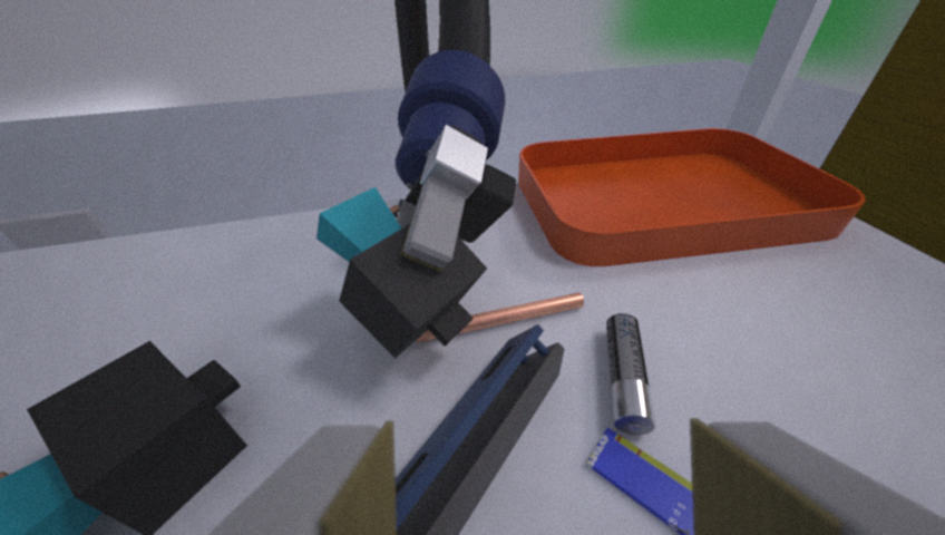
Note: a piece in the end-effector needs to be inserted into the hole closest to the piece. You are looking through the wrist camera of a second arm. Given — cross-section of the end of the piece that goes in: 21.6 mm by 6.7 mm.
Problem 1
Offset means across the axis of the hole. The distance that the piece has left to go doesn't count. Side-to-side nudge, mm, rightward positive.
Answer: 4 mm

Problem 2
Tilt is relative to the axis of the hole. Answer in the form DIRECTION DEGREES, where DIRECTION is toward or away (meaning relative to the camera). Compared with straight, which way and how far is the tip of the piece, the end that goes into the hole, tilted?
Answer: toward 5.3
